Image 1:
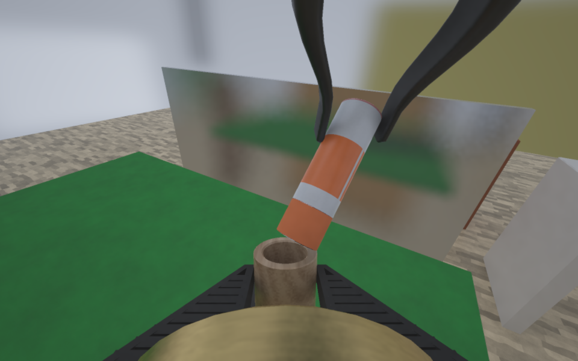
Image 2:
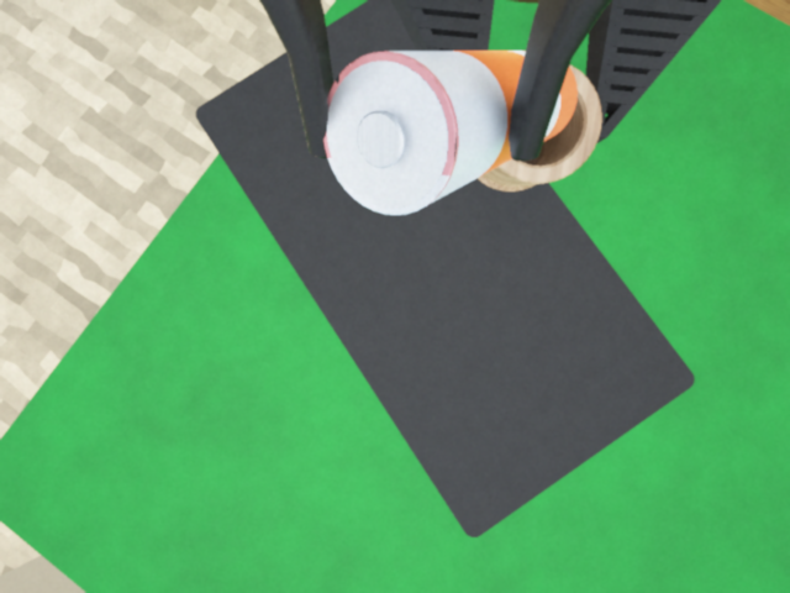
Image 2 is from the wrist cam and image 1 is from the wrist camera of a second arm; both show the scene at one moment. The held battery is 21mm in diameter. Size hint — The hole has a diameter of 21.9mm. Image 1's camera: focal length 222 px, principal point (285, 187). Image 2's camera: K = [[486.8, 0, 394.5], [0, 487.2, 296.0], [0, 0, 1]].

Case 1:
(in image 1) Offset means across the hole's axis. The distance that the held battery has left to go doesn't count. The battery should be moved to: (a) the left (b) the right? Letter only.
a
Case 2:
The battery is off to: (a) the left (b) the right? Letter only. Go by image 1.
b
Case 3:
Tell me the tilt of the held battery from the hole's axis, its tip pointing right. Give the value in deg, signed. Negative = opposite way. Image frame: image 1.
-27
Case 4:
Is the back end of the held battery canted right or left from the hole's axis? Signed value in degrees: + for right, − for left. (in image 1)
27
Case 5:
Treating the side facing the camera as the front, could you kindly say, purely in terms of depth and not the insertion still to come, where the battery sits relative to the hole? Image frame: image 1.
In front of it
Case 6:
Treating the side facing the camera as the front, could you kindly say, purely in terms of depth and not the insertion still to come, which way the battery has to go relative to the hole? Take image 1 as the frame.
Toward the back
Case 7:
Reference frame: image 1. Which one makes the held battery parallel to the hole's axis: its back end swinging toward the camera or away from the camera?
Toward
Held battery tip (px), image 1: (296, 239)
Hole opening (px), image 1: (285, 250)
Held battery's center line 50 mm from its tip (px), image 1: (343, 146)
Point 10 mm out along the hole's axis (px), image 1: (285, 231)
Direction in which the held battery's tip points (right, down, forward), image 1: [-0.46, 0.88, -0.09]
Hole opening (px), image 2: (542, 122)
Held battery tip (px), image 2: (533, 98)
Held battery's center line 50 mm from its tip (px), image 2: (446, 121)
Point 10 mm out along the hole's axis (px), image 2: (553, 116)
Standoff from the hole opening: 8 mm
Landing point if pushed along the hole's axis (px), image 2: (525, 104)
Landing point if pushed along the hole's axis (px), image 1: (296, 254)
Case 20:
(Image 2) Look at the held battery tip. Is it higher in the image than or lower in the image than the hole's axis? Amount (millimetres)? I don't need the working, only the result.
Higher, 5 mm
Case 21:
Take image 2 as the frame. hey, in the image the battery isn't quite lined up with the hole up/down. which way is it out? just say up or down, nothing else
up
